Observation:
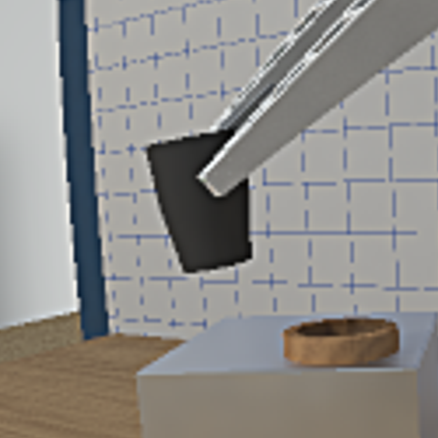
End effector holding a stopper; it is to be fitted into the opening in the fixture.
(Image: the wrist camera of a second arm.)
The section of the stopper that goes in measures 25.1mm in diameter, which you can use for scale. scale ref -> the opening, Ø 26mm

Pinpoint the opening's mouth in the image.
(340, 328)
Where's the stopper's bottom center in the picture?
(217, 264)
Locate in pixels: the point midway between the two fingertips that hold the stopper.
(194, 186)
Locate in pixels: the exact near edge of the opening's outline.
(343, 336)
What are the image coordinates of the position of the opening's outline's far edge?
(337, 320)
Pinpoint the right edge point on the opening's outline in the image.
(385, 324)
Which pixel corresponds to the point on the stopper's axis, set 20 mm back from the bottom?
(203, 193)
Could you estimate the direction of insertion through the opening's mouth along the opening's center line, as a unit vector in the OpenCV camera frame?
[0.05, 0.98, 0.20]
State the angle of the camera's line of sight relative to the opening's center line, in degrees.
79
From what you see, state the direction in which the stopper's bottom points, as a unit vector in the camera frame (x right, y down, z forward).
[0.17, 0.96, 0.24]
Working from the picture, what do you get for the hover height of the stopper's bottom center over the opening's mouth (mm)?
21
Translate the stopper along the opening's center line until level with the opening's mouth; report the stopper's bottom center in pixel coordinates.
(223, 341)
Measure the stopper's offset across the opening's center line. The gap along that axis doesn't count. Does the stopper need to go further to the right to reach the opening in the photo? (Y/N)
Y
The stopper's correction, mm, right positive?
33 mm
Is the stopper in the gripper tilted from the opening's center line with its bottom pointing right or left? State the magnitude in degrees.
7° right
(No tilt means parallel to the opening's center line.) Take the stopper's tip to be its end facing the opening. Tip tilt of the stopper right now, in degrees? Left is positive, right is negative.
-7°
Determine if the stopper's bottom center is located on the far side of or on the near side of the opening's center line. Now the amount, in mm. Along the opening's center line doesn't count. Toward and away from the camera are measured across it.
Can't tell exactly from this view: probably between 24 mm to the near side and 3 mm to the near side. A closer look or another angle would help.
